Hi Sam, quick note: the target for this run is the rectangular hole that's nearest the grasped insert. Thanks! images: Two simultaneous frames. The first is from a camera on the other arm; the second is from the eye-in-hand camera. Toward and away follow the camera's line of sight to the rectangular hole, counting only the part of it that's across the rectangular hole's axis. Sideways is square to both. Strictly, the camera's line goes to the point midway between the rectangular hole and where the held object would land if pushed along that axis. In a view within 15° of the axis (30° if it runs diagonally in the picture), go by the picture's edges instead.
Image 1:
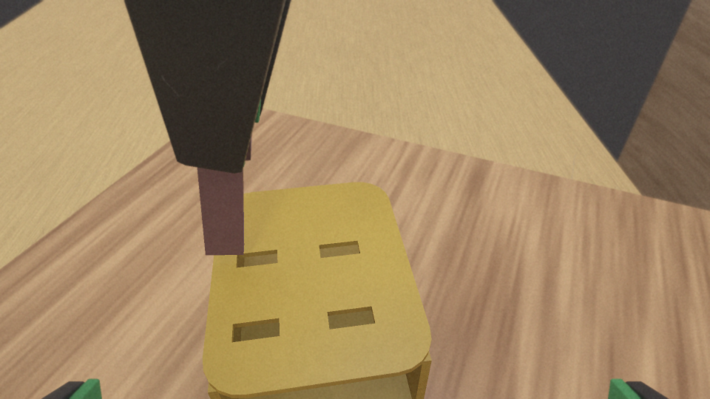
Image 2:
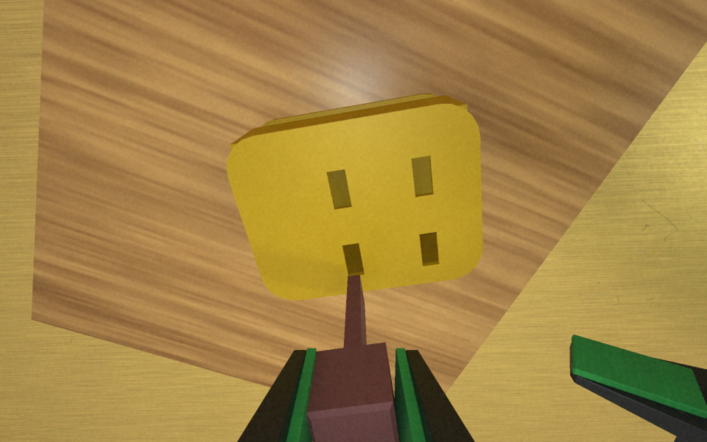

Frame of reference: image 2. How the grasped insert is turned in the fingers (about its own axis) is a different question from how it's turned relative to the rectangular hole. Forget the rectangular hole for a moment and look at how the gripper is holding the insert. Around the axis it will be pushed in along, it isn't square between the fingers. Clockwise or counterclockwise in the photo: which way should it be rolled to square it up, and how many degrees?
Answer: clockwise, 9 degrees
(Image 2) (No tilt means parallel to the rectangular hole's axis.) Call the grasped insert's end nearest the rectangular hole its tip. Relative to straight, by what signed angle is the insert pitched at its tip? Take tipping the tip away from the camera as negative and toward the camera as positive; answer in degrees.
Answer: -9°
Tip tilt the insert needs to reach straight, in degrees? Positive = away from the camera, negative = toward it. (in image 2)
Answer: -9°
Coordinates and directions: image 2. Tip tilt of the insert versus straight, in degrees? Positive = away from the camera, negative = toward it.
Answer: +9°
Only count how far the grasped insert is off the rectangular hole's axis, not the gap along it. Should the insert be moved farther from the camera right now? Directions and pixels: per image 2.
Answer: No
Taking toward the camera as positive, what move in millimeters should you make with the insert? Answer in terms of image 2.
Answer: 11 mm
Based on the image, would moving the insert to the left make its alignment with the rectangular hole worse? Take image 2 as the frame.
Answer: No
